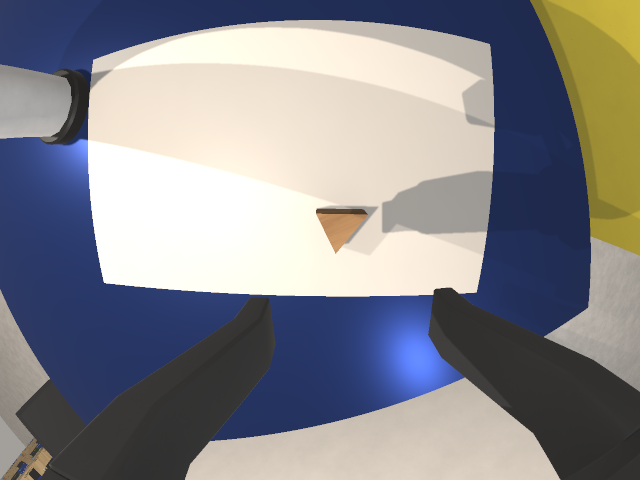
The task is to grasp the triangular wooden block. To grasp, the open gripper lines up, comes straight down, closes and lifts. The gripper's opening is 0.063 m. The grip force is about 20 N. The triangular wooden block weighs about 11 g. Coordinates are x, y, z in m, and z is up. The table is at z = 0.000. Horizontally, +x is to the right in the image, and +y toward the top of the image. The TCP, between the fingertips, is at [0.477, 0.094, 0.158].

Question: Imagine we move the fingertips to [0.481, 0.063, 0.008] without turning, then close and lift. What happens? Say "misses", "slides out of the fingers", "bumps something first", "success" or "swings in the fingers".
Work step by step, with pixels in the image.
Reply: Open fingertips: [305, 266] and [374, 263]
Their height above the table: 0.008 m
Way in: clear.
Between the pads: nothing. They close 0.006 m to the side of it.
Answer: misses
